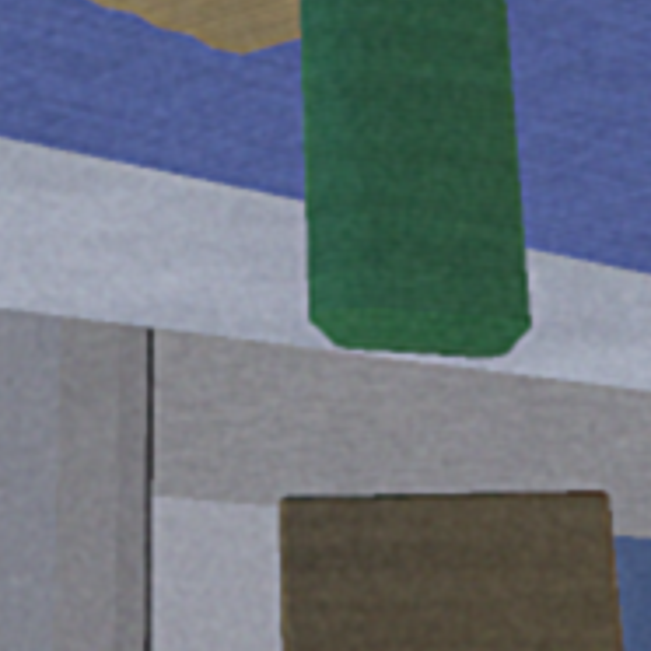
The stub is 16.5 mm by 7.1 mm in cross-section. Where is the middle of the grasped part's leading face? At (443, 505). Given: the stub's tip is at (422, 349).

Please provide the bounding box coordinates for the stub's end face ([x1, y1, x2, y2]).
[335, 340, 507, 358]
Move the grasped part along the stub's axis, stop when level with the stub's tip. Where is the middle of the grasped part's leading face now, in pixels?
(435, 363)
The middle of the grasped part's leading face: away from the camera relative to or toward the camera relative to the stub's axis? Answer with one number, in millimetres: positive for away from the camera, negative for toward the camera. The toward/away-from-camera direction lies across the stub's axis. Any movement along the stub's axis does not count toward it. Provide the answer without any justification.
5.1
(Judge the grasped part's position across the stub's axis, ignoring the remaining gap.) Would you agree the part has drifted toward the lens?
No
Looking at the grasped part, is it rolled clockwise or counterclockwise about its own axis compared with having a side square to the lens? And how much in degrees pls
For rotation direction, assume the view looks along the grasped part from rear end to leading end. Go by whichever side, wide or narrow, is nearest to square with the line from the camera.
0 deg
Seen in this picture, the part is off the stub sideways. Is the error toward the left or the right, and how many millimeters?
Toward the right, 0.9 mm
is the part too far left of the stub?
no
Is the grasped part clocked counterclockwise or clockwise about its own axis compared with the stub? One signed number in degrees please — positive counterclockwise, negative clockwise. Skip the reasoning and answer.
26
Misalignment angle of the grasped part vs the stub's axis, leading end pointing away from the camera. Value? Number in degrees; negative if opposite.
0
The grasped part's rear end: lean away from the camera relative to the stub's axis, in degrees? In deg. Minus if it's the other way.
0
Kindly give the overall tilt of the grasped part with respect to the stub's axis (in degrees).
0 deg
